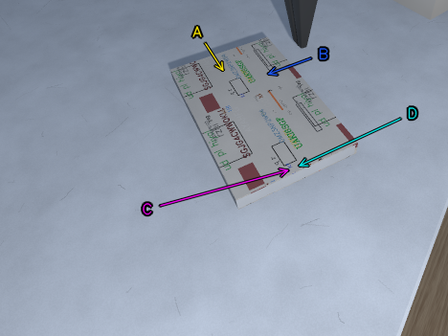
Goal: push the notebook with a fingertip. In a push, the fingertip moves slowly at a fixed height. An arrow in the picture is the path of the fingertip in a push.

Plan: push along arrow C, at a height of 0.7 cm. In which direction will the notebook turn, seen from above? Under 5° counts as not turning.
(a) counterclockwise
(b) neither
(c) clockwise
a
